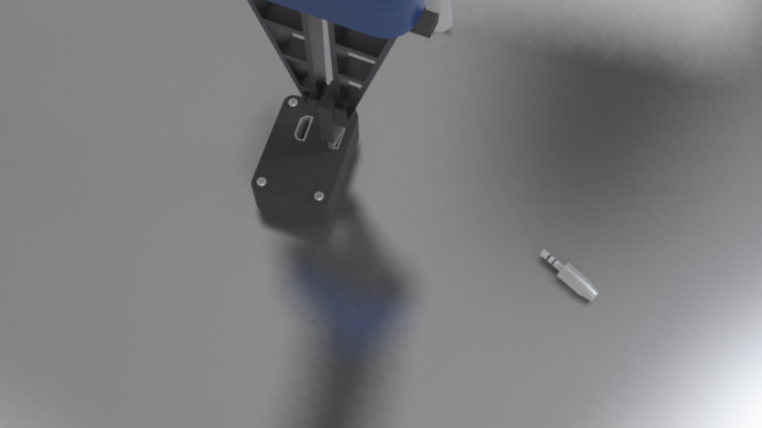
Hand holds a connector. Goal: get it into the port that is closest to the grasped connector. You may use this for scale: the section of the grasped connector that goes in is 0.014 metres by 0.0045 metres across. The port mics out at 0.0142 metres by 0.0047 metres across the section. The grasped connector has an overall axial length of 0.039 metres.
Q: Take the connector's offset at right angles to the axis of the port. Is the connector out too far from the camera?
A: No
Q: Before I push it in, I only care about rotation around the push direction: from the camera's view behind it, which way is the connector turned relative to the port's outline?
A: Clockwise
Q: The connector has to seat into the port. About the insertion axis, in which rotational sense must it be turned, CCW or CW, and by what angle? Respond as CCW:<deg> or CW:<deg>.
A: CCW:7
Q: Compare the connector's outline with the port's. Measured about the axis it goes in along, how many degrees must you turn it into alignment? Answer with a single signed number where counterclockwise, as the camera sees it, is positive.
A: +7 degrees
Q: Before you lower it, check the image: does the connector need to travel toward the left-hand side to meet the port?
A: No
